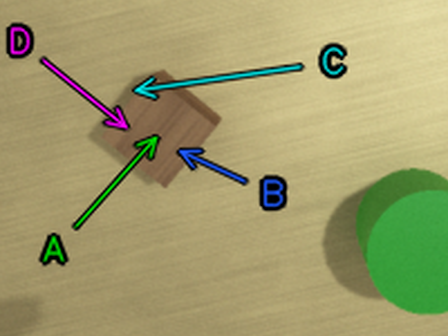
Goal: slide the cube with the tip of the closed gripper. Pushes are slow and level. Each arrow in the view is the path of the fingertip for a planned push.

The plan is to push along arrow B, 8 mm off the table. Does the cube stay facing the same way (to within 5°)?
No
